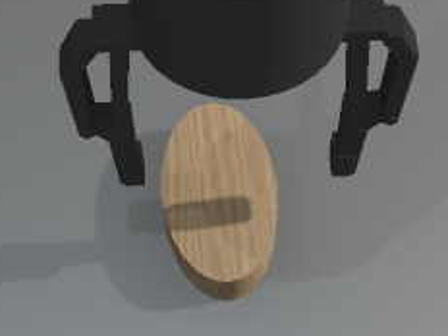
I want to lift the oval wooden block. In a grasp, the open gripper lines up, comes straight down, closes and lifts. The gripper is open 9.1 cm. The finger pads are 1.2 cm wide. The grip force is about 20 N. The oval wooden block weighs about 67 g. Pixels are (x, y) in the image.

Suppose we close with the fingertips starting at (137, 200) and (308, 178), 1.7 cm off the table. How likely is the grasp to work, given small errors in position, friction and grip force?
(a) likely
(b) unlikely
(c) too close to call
a
